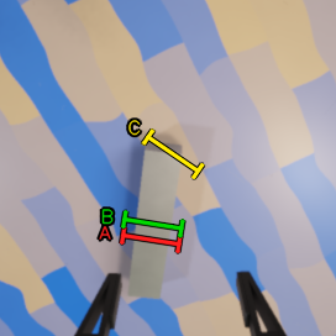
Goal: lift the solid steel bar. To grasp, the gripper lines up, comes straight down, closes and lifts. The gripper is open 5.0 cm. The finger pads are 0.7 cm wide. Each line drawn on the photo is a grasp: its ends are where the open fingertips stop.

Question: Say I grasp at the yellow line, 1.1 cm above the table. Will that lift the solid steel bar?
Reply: No.
